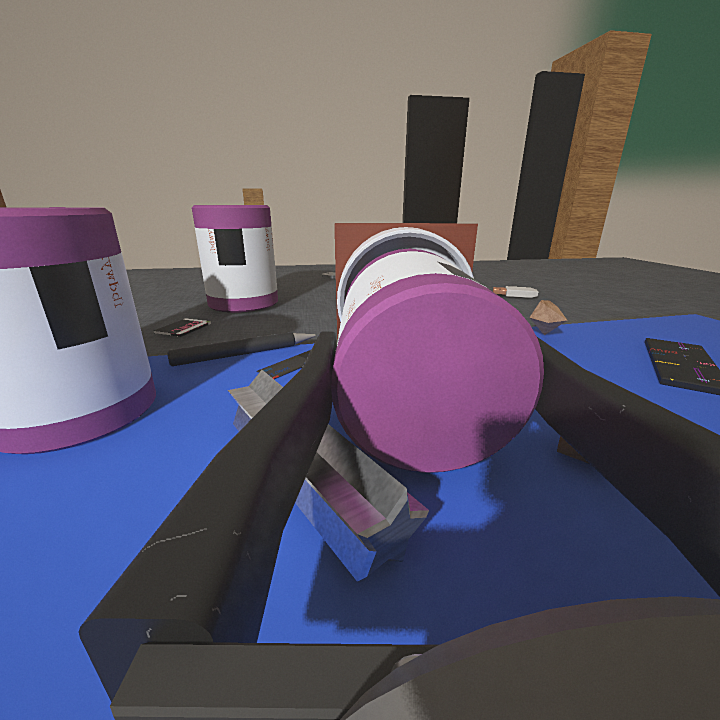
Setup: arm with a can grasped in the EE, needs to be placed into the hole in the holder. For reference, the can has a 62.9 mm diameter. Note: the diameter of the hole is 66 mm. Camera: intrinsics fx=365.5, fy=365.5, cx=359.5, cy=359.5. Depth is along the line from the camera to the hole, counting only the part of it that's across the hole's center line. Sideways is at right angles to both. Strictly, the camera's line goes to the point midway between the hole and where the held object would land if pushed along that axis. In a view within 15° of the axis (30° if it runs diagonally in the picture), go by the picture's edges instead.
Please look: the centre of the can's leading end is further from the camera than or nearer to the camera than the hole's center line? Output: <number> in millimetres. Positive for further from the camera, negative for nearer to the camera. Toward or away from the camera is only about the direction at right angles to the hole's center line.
+2.1
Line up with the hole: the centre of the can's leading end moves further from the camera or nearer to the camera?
nearer
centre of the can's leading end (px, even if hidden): (406, 312)
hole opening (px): (406, 302)
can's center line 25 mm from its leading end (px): (412, 328)
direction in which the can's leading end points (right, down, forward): [0.01, -0.39, 0.92]
